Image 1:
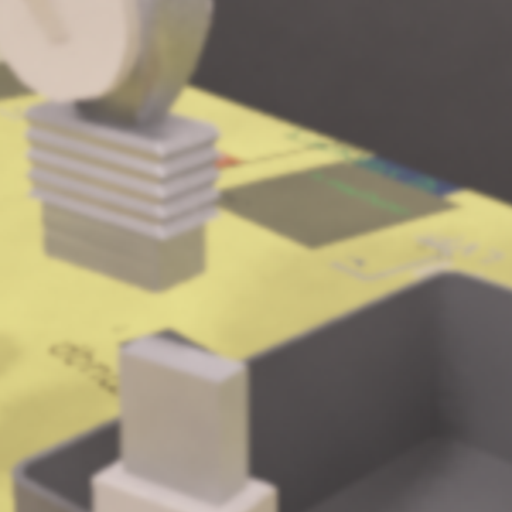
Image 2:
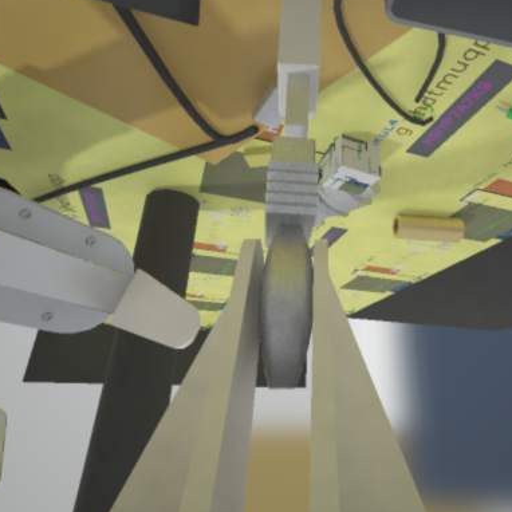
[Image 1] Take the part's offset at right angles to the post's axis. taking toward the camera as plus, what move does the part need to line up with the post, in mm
+5 mm

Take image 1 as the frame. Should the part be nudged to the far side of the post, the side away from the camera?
No

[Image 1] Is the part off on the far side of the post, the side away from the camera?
Yes

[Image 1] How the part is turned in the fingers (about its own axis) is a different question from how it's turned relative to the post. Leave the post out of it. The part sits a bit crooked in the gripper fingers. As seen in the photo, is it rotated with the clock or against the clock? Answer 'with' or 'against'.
with

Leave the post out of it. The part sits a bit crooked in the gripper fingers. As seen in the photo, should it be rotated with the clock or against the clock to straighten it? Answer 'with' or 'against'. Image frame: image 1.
against

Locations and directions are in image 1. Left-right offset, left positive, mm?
8 mm

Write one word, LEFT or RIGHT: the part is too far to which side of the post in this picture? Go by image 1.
LEFT

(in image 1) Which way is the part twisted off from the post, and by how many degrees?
Clockwise, 3°

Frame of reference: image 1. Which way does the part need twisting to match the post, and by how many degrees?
Counterclockwise, 3°
